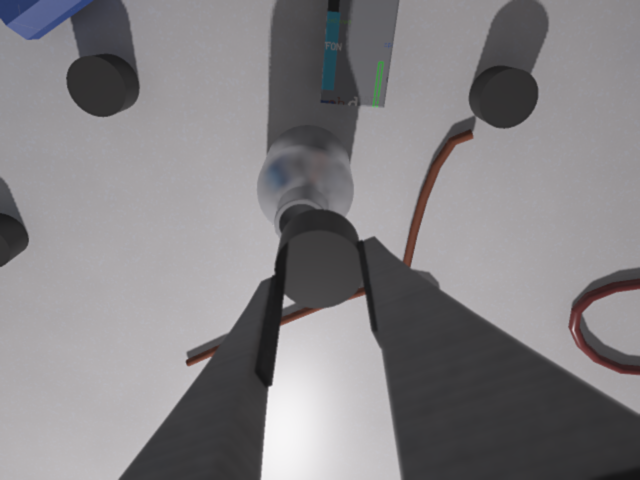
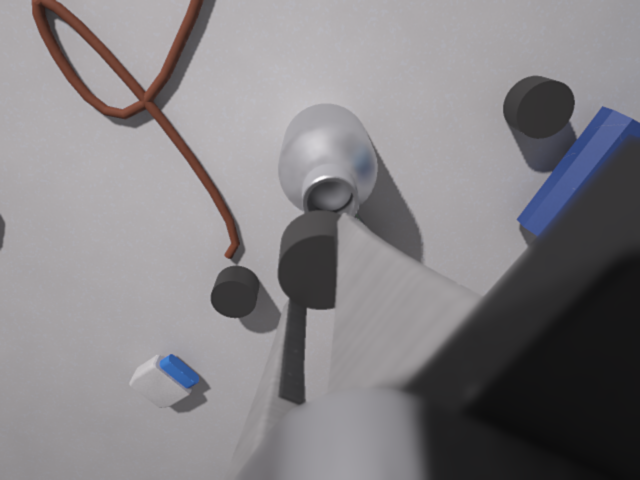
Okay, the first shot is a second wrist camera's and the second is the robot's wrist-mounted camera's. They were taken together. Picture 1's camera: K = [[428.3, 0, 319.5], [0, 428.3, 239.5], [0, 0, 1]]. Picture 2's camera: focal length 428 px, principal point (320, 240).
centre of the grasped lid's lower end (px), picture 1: (319, 245)
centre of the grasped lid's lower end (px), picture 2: (320, 246)
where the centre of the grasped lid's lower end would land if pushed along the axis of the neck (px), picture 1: (319, 219)
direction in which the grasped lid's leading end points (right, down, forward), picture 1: [0.01, -0.43, 0.90]
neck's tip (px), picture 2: (330, 203)

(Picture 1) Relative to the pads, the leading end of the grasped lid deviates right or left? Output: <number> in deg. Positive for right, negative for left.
-0.2
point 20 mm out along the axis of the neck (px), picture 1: (298, 256)

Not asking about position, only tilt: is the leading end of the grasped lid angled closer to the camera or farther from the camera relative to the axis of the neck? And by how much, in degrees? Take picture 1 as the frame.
farther, 1.0°

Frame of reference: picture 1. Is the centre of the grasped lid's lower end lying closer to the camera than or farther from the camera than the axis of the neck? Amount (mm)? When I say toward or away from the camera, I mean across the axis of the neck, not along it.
closer, 2.3 mm

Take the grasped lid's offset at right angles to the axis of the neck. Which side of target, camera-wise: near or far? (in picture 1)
Near.
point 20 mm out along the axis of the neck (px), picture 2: (333, 234)
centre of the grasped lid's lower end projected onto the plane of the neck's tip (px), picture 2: (319, 218)
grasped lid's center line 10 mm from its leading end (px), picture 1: (319, 263)
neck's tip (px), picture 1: (301, 225)
